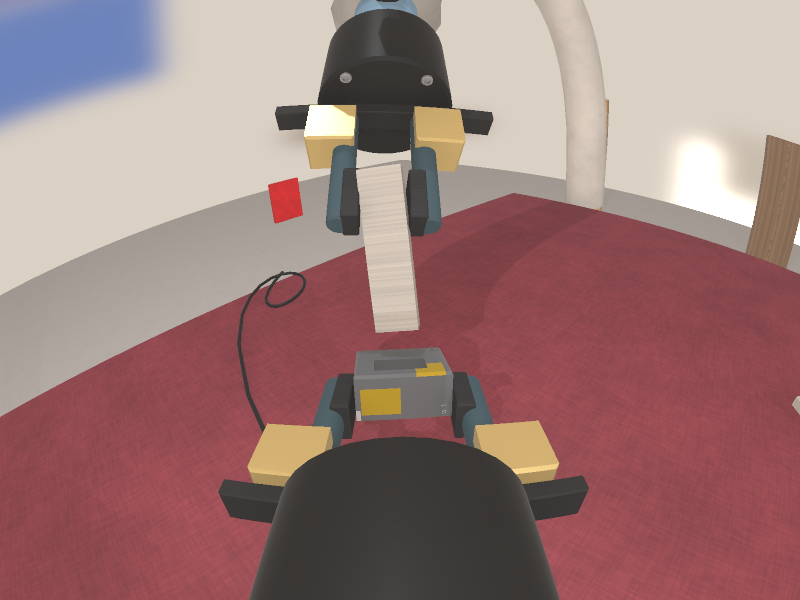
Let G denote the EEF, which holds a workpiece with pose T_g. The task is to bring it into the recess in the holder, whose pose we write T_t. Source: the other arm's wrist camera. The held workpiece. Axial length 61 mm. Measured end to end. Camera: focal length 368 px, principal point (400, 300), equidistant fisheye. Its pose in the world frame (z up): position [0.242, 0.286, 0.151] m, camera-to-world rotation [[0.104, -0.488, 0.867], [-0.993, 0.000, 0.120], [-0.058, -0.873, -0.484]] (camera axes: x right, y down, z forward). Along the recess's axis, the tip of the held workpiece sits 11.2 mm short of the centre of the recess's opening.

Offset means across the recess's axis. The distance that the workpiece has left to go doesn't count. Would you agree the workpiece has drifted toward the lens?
No
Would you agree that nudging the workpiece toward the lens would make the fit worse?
No
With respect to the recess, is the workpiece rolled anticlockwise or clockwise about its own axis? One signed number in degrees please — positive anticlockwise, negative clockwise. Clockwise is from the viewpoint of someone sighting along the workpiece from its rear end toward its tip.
-12
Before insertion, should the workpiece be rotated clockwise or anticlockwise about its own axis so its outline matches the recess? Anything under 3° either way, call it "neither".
Anticlockwise
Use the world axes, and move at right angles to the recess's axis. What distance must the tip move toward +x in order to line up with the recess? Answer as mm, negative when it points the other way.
-8.6
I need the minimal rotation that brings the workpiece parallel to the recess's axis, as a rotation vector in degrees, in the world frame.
[5, 1, -1]
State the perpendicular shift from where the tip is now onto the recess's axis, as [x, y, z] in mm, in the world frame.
[-8.6, -1.5, 2.7]
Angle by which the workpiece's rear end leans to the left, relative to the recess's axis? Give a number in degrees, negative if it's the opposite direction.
+5
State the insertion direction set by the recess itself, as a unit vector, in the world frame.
[-0.30, 0.00, -0.95]
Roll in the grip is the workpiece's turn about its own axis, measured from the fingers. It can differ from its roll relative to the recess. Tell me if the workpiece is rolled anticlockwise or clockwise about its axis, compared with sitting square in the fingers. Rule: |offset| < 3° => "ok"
Clockwise
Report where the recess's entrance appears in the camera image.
(400, 364)
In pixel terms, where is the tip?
(398, 328)
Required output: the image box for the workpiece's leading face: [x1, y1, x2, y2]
[375, 324, 419, 332]
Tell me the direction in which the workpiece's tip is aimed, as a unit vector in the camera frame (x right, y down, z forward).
[0.11, 0.97, 0.21]
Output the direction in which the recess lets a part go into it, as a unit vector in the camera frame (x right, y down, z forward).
[0.02, 0.98, 0.21]
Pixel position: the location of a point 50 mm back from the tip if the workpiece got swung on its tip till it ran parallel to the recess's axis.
(394, 197)
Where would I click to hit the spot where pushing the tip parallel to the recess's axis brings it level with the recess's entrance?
(398, 355)
